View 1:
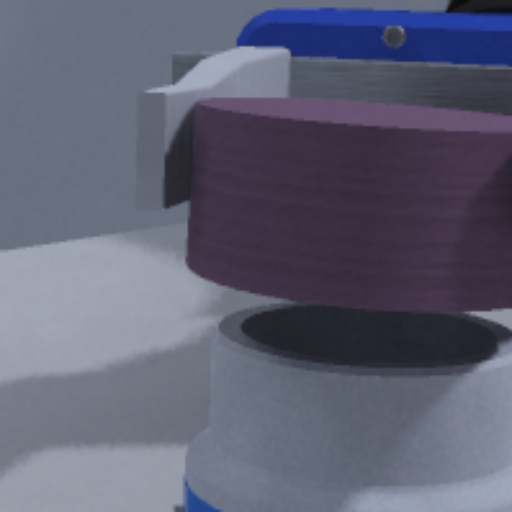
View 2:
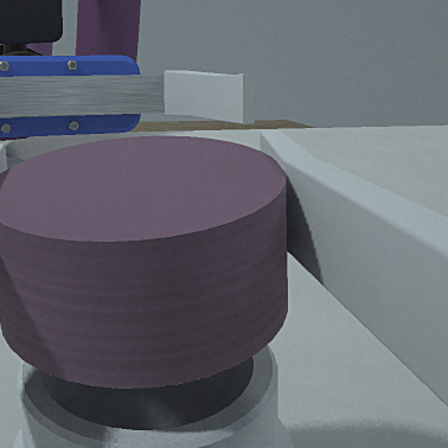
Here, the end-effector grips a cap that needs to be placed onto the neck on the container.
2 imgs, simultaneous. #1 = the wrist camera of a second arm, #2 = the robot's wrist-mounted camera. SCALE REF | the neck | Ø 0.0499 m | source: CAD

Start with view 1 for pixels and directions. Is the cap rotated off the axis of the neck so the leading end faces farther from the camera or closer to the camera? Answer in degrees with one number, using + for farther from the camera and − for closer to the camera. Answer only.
-1
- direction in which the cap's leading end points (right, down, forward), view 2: [0.08, 0.96, 0.26]
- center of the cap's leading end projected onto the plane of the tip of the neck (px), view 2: (144,343)
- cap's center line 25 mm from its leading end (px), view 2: (133,179)
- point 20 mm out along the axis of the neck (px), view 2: (141,262)
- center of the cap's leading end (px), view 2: (142,298)

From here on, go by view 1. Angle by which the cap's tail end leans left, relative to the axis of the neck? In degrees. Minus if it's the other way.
-2

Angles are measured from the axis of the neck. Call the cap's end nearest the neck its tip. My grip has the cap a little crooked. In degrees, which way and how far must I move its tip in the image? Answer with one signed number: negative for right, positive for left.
-2°
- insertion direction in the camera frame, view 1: [-0.03, 1.00, 0.09]

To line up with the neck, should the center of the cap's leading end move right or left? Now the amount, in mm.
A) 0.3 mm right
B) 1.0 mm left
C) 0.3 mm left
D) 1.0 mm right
D
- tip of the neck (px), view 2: (146,357)
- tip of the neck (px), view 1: (368,330)
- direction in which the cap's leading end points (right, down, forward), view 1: [-0.07, 0.99, 0.08]
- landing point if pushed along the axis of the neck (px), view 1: (361,337)
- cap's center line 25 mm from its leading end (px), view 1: (376,115)

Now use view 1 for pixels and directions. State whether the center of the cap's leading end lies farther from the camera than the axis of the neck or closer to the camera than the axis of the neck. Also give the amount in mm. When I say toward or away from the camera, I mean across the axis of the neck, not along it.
closer, 5.0 mm

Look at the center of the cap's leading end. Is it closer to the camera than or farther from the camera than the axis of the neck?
closer
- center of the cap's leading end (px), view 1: (364,275)
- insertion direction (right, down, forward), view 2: [0.05, 0.97, 0.24]
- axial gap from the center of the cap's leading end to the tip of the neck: 9.9 mm

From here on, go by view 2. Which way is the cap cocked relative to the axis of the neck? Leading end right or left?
right

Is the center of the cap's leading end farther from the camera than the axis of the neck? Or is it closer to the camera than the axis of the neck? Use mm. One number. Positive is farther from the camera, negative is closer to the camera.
5.1

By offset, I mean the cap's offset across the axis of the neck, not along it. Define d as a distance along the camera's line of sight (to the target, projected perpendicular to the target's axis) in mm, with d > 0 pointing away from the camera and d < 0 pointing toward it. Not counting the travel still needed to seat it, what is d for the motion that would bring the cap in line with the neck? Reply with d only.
-5.1
